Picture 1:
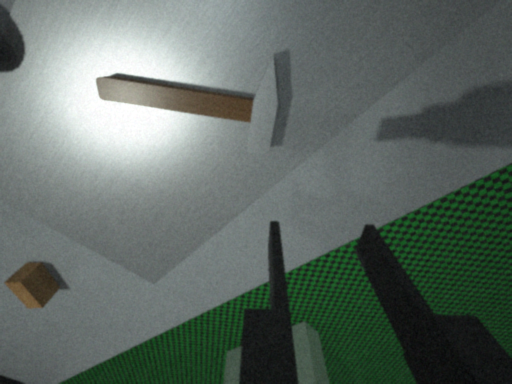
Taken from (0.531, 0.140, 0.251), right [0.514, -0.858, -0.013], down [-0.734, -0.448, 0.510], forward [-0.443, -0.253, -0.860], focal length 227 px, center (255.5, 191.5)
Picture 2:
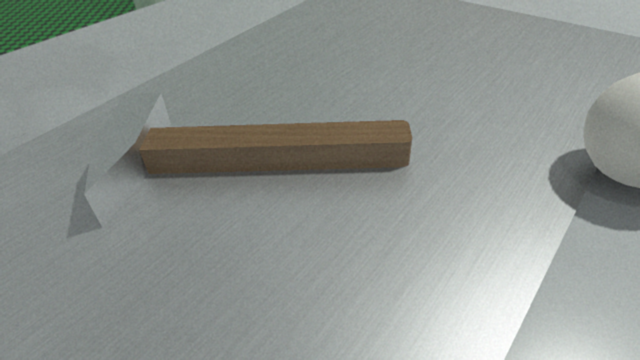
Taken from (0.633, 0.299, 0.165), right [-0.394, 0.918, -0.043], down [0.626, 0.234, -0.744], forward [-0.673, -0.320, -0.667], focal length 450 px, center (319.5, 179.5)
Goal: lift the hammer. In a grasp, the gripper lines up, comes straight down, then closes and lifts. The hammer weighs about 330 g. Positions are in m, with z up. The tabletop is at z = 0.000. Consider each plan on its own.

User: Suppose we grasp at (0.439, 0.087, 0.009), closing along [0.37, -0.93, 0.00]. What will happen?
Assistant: The fingers miss it, and close on air.

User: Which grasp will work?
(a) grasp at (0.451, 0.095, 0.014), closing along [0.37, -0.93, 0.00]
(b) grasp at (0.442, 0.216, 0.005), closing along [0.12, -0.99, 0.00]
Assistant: (a)

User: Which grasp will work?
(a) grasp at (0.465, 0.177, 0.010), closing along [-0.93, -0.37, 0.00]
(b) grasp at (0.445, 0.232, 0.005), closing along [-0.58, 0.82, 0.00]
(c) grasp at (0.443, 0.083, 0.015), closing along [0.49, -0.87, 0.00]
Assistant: (a)
